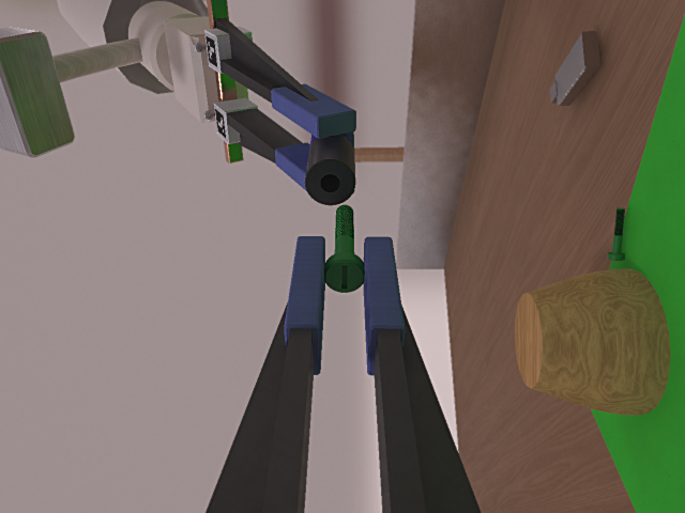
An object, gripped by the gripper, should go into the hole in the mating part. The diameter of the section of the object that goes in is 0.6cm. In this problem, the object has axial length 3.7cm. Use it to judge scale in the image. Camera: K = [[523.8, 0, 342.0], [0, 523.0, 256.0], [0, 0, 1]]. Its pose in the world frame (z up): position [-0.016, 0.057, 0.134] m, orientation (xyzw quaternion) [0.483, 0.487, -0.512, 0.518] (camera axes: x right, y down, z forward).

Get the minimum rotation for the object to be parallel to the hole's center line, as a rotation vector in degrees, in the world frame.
[0, 0, 0]

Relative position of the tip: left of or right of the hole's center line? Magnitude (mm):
right, 5.0 mm

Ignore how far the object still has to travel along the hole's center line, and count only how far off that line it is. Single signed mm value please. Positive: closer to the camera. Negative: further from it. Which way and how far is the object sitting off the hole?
-9.5

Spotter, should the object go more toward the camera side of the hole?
Yes

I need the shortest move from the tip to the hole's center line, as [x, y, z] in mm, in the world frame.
[-8.1, 5.5, 4.4]

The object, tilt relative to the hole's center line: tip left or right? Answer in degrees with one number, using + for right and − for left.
0
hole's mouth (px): [330, 183]
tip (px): [344, 212]
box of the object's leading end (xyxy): [336, 204, 353, 219]
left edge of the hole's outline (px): [320, 183]
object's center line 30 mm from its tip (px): [344, 262]
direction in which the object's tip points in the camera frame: [0.01, -0.55, 0.83]
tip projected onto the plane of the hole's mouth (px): [344, 209]
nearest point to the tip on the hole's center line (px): [330, 185]
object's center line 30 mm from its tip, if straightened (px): [344, 262]
